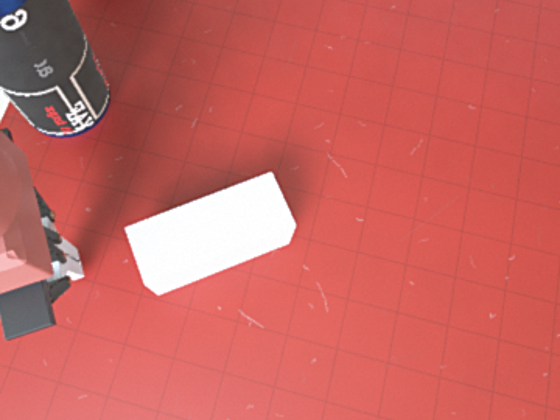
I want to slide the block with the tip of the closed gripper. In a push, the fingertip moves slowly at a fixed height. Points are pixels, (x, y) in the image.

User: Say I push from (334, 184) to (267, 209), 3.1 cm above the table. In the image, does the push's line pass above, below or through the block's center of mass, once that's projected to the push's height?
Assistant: Through it

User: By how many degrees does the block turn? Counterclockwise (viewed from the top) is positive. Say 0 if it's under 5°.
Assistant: 0
